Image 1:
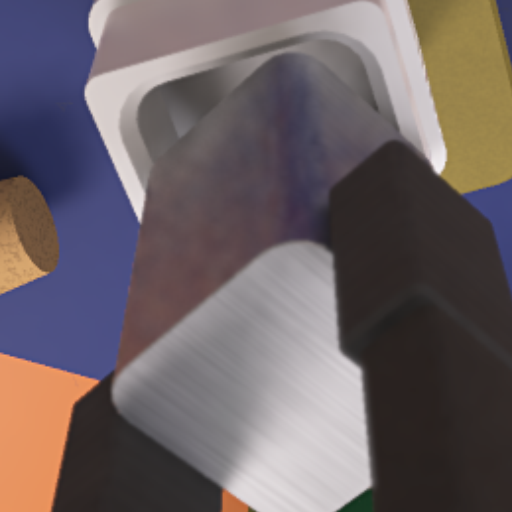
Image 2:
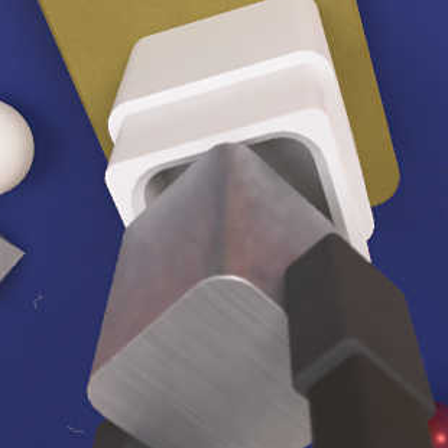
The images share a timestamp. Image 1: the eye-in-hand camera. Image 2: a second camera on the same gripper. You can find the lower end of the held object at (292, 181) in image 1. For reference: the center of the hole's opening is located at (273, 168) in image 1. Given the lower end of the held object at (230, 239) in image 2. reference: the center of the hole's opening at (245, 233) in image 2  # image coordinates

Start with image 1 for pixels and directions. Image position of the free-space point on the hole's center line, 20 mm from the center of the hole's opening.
(273, 273)

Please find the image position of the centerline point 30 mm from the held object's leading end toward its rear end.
(296, 358)

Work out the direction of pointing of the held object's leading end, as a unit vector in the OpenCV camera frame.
[-0.02, -0.50, 0.87]

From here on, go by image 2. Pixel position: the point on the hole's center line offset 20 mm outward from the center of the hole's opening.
(245, 311)

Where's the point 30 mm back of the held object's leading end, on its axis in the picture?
(227, 367)

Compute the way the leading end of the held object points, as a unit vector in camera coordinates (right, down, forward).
[-0.02, -0.50, 0.87]

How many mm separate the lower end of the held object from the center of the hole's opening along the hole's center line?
2.2 mm

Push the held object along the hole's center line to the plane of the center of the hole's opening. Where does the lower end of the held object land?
(231, 232)

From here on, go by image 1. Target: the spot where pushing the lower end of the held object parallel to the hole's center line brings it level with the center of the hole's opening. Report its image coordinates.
(292, 170)

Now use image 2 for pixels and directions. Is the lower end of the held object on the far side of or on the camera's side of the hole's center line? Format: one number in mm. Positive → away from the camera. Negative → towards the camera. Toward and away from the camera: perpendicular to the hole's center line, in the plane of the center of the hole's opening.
-0.2

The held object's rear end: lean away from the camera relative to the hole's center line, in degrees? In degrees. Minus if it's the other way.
-1

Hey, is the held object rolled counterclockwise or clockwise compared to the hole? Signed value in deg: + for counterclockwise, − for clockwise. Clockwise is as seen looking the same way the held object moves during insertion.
28

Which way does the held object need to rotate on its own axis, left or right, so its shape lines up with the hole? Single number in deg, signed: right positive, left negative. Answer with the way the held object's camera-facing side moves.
28

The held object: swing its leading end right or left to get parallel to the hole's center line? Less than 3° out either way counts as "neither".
neither

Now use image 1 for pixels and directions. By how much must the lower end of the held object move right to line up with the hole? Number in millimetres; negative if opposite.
-2.1

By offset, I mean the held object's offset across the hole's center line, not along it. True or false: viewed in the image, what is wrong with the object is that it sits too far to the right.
True

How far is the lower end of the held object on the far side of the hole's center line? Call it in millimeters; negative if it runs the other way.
0.3
